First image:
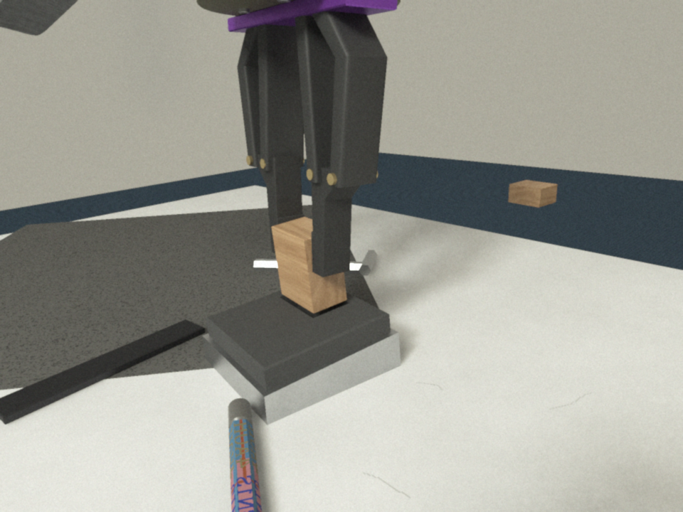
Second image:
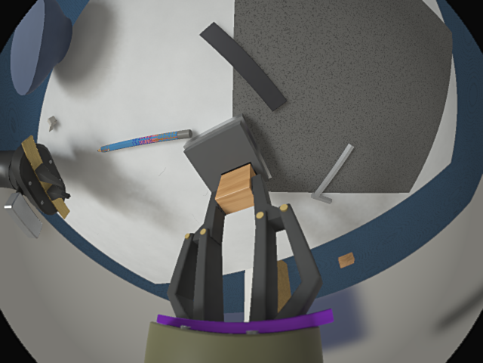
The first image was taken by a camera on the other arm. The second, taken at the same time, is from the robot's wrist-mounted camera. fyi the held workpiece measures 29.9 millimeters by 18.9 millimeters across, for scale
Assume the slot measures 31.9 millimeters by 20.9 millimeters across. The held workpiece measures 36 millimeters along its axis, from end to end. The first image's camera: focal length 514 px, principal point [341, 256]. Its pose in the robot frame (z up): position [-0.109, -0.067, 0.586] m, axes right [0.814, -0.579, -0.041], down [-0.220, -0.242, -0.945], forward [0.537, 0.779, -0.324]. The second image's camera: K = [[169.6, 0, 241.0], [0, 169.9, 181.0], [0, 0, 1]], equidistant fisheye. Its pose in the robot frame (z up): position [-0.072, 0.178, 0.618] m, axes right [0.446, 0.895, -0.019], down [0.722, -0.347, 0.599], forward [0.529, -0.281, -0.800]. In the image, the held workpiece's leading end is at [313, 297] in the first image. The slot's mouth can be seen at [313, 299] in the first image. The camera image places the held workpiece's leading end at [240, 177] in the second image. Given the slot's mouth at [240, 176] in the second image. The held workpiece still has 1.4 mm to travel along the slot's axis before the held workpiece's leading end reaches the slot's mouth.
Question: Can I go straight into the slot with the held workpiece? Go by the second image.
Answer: Yes. It's lined up and straight, so slide it straight in.

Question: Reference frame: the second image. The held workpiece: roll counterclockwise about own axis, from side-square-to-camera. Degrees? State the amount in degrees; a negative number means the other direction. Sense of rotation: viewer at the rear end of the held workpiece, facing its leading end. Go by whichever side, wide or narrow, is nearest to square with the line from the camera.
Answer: 32
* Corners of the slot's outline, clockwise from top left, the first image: [279, 297], [313, 284], [349, 303], [313, 318]
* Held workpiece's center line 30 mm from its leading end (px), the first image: [306, 240]
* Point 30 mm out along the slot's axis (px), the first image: [305, 242]
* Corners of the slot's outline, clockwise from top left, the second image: [220, 174], [250, 161], [259, 179], [230, 190]
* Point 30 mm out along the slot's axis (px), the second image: [238, 195]
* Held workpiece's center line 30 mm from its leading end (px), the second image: [237, 197]
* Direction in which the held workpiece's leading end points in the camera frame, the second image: [0.05, -0.55, 0.83]
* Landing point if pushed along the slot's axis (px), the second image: [240, 176]
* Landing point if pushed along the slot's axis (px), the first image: [313, 300]
